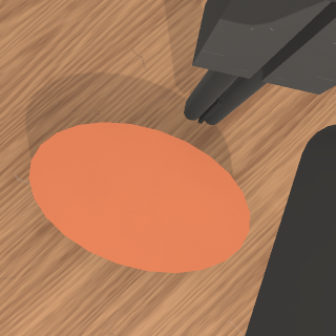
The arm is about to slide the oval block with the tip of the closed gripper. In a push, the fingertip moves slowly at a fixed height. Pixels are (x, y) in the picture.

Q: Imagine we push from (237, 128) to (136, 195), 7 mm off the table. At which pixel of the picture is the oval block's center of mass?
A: (137, 196)

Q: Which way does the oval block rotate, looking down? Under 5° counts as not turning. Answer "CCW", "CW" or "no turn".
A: no turn
